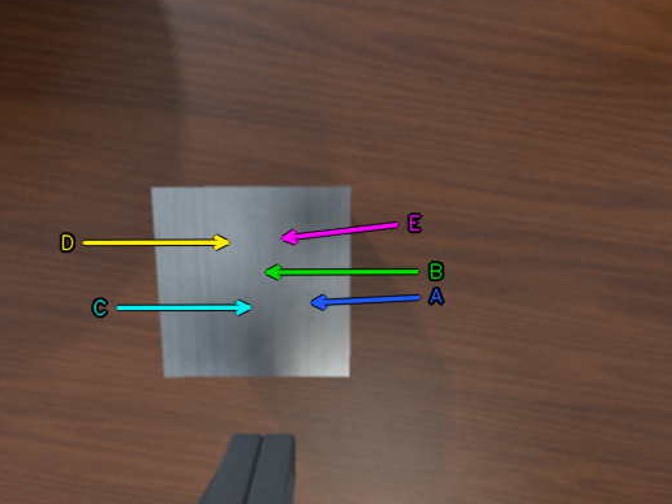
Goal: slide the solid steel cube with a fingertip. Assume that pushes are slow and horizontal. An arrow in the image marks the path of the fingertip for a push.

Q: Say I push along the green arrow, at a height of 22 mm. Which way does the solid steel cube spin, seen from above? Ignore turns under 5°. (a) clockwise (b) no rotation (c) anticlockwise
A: b

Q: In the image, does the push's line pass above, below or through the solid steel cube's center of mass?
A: Through it

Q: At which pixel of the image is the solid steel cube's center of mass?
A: (266, 272)

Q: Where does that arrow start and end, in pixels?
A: From (416, 271) to (268, 272)
